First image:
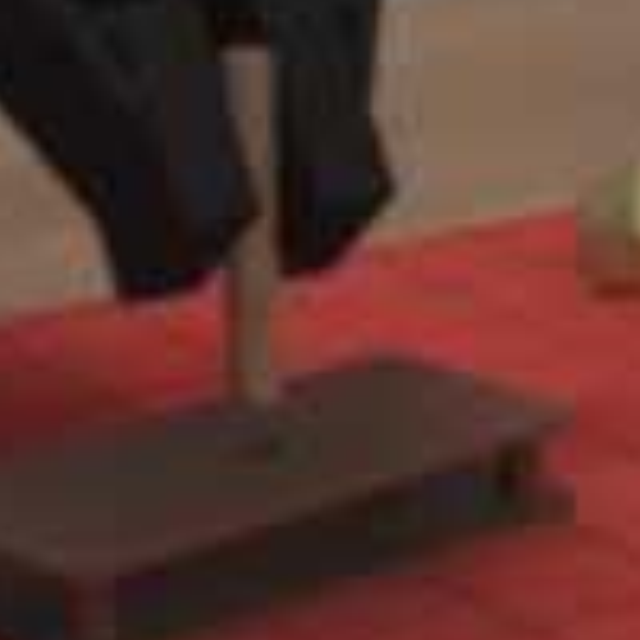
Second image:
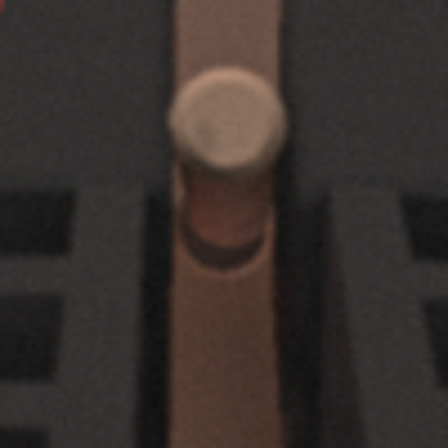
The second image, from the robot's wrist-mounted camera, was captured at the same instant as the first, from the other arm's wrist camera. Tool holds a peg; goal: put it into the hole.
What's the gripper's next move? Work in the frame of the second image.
Swing the peg's tail end 3.7 degrees right and 3.4 degrees up in the image, pivoting on its tip. Move the peg 1 mm down in the image. Then slide it straight in.
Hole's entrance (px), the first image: (254, 448)
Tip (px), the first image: (254, 402)
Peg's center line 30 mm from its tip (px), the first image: (246, 112)
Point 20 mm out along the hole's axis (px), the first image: (243, 260)
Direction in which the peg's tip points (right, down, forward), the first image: [0.02, 0.99, 0.12]
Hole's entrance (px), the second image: (223, 227)
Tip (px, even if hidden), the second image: (229, 204)
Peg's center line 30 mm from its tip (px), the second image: (227, 140)
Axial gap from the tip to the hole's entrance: 5 mm
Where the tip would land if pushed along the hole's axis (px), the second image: (224, 216)
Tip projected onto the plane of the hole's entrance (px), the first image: (257, 449)
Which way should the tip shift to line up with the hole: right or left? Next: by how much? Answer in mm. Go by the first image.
0 mm
